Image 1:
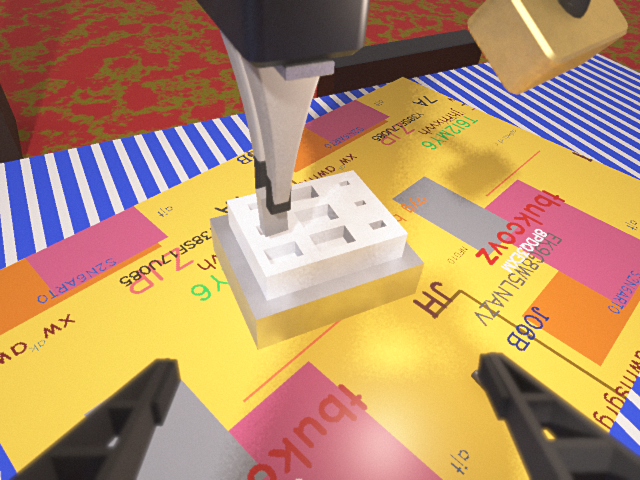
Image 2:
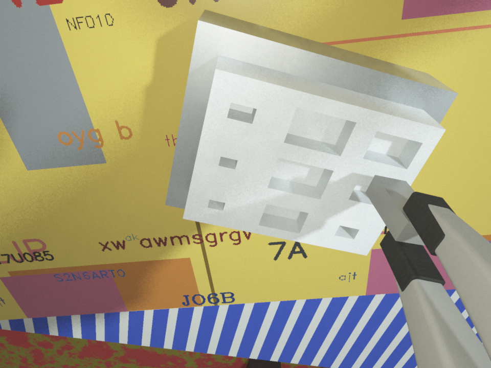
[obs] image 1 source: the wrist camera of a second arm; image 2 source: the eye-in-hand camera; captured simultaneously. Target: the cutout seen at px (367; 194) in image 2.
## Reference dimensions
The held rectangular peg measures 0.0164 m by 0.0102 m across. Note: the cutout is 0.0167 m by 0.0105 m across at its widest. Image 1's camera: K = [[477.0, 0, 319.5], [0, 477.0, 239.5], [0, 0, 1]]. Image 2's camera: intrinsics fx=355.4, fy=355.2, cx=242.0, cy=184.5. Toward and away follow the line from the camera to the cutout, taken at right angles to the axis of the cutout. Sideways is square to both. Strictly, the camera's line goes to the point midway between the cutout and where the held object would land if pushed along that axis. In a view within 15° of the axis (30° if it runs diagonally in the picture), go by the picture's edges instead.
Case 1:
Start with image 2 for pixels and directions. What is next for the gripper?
Swing the held rectangular peg's rear end 3° to the left and 2° toward the viewer, pivoting on its tip. Shift the held rectangular peg 9.0 mm to the left and 7.1 mm away from the viewer. Then push it straight in.
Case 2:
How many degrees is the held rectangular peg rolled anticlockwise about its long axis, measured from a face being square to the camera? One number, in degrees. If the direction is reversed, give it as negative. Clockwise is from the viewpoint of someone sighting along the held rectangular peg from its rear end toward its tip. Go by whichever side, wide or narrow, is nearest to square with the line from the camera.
36
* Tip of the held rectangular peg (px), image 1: (274, 228)
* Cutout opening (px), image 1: (269, 227)
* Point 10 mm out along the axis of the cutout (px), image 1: (268, 217)
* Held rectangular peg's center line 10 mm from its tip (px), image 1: (273, 218)
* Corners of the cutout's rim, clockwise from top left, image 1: (255, 226), (277, 220), (283, 229), (260, 235)
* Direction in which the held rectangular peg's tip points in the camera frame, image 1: [0.00, 0.69, 0.72]
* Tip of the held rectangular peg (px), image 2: (385, 186)
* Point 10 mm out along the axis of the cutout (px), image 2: (374, 206)
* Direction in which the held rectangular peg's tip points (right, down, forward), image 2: [-0.07, -0.55, 0.83]
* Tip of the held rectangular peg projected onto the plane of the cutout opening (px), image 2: (379, 176)
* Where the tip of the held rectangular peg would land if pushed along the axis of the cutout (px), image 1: (274, 238)
